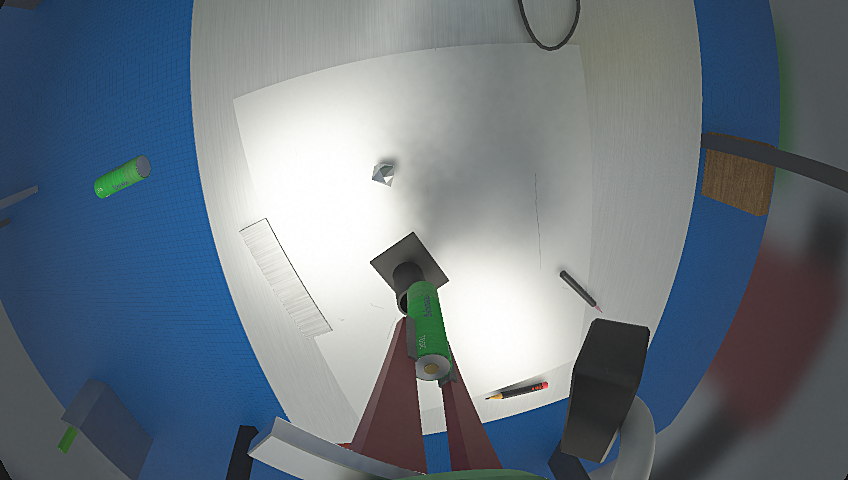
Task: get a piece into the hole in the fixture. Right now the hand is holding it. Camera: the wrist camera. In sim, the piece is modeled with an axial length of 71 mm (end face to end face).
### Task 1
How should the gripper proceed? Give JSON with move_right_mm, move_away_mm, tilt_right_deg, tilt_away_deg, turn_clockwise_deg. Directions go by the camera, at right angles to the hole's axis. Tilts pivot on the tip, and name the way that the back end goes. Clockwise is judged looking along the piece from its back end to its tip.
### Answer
{"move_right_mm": -6.9, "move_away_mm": 11.4, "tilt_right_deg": 6, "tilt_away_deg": 1, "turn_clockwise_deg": 0}
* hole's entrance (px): (414, 302)
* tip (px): (422, 293)
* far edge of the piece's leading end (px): (425, 305)
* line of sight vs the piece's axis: 33 degrees
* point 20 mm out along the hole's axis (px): (419, 318)
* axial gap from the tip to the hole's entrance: 9 mm
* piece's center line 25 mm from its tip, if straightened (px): (429, 314)
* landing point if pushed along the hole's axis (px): (420, 287)
